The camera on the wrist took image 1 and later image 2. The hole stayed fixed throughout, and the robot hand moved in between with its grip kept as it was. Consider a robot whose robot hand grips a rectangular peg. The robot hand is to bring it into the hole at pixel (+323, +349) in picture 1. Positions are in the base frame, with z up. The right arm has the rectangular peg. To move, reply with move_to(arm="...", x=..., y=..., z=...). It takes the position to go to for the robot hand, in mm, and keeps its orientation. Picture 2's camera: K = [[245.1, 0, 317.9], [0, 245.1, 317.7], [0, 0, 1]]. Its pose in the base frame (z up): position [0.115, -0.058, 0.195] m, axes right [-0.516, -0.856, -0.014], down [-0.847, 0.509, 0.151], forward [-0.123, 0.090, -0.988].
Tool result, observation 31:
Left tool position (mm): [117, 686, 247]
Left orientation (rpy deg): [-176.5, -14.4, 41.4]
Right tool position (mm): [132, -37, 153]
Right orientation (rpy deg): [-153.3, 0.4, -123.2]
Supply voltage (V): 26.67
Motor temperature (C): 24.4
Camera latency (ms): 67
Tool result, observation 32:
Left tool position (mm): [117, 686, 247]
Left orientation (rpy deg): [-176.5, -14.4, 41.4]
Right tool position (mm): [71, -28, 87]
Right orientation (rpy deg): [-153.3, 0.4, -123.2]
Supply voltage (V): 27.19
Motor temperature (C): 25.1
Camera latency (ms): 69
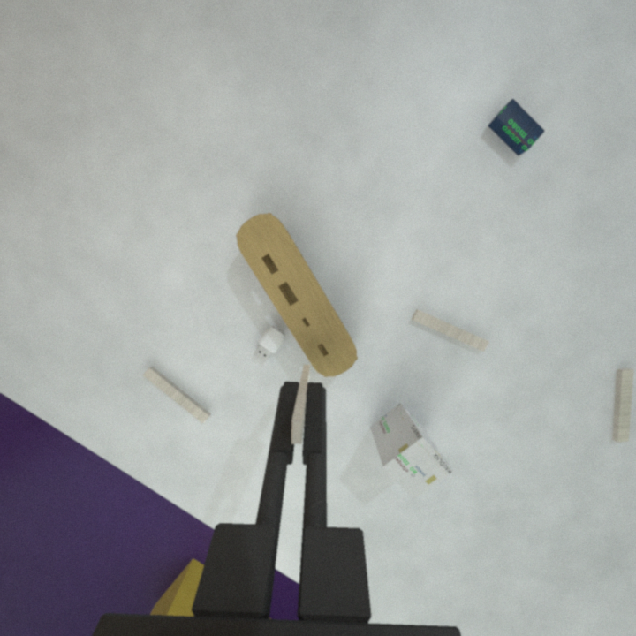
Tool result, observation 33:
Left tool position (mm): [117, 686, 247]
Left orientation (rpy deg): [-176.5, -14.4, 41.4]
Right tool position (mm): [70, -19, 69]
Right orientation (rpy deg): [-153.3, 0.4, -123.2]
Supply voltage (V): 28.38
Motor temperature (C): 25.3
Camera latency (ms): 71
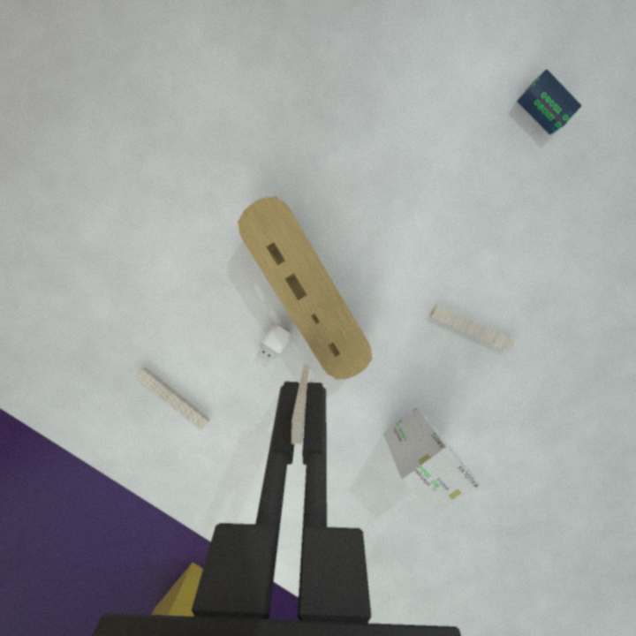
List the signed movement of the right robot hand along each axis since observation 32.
[-1, 9, -18]
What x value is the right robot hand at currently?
70 mm
